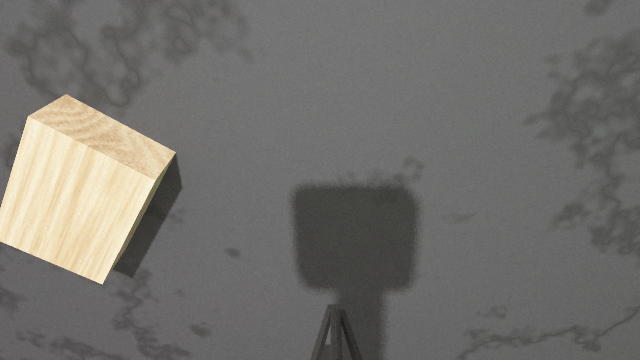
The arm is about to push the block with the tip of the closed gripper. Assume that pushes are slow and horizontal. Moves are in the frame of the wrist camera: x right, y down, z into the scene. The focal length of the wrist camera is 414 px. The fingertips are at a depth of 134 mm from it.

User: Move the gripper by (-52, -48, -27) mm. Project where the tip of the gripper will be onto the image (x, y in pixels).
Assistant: (137, 162)

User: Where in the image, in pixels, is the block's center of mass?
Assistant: (85, 194)

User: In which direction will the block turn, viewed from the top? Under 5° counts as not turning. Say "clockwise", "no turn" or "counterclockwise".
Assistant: counterclockwise

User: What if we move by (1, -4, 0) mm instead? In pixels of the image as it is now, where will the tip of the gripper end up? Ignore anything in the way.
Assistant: (338, 303)
